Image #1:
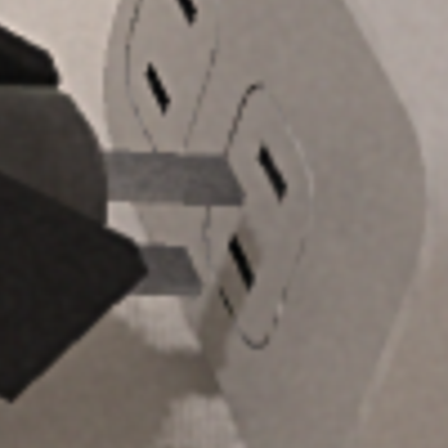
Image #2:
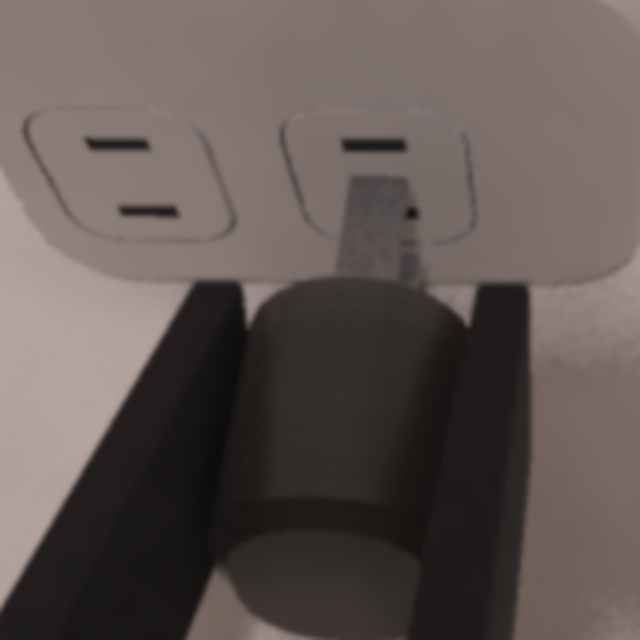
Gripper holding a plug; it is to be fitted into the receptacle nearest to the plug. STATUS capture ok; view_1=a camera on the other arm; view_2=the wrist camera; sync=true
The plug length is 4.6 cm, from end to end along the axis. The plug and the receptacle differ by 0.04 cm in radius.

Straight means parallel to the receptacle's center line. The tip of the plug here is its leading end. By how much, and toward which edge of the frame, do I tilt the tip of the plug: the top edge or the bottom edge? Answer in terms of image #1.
5° toward the top edge
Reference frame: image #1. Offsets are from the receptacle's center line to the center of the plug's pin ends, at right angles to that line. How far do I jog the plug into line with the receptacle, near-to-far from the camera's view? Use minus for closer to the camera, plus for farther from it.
+0.8 mm
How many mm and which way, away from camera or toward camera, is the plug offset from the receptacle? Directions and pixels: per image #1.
0.8 mm toward the camera.
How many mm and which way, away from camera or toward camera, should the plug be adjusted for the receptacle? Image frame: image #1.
0.8 mm away from the camera.
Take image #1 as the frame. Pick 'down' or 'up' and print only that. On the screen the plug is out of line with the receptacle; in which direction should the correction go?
up
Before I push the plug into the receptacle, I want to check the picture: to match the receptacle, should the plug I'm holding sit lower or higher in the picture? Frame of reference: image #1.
higher
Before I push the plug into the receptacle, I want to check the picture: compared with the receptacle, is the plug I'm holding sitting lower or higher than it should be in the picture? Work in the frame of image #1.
lower
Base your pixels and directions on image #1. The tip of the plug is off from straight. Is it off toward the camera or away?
away
